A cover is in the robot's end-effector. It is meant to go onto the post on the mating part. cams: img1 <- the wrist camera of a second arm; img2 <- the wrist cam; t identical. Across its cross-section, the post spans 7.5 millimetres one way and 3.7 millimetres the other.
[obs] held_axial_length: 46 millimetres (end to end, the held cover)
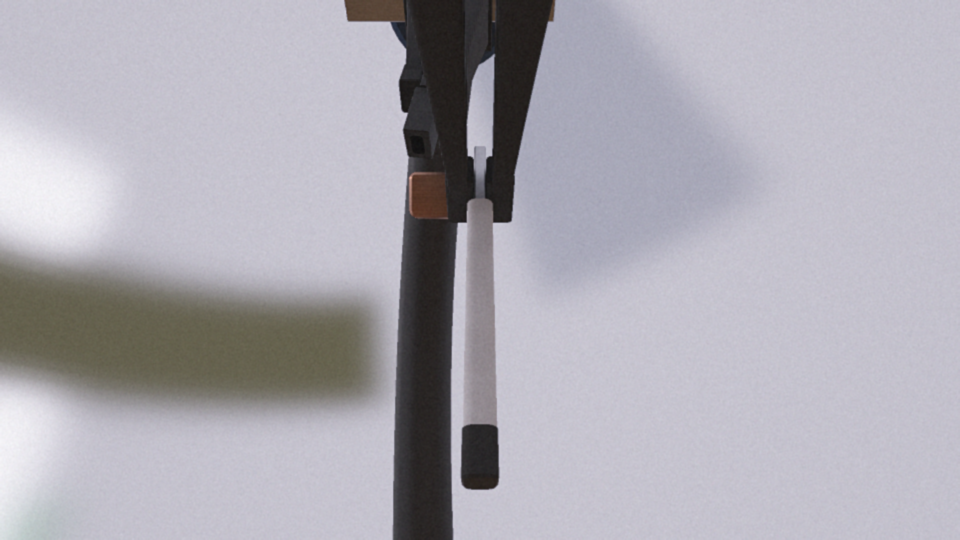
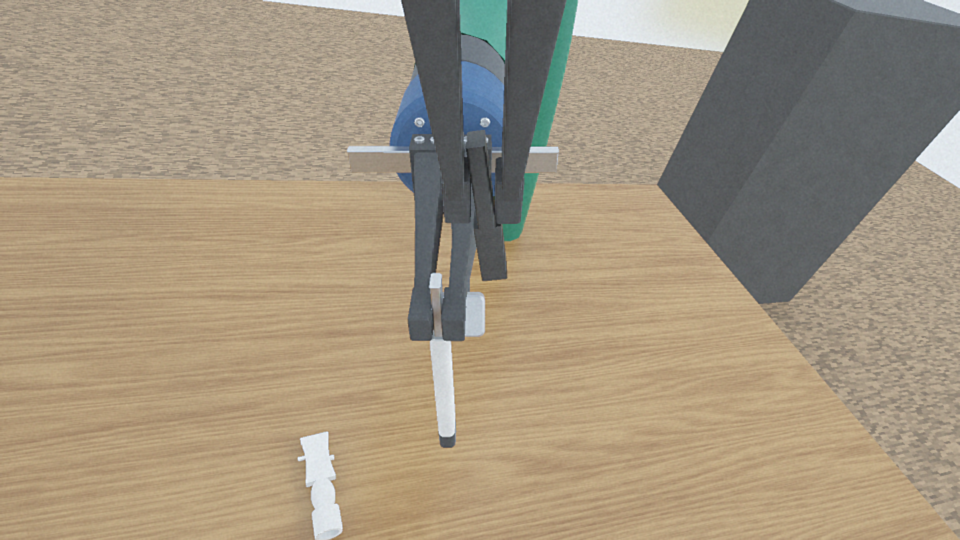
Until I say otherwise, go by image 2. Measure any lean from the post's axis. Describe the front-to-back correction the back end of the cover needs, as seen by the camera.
Leaning toward the camera
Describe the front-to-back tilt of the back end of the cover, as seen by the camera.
Leaning away from the camera
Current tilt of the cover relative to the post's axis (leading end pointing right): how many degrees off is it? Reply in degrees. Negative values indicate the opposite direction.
7
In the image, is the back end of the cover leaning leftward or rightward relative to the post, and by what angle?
Leftward, 7°
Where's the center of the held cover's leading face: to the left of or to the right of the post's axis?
Right
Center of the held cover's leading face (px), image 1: (417, 145)
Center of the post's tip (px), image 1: (479, 155)
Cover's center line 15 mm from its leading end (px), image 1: (426, 112)
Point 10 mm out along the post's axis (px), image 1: (479, 135)
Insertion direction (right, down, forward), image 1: [0.00, 0.80, -0.60]
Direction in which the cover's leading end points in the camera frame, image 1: [-0.14, 0.86, -0.50]
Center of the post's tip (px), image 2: (435, 280)
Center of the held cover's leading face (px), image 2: (494, 270)
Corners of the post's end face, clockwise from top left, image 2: (431, 273), (441, 273), (440, 287), (429, 287)
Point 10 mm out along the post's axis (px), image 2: (433, 257)
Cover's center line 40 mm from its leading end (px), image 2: (478, 157)
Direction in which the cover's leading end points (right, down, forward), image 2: [0.14, 0.83, 0.55]
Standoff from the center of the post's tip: 4 mm
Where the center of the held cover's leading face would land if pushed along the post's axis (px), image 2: (494, 279)
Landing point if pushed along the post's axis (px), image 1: (416, 153)
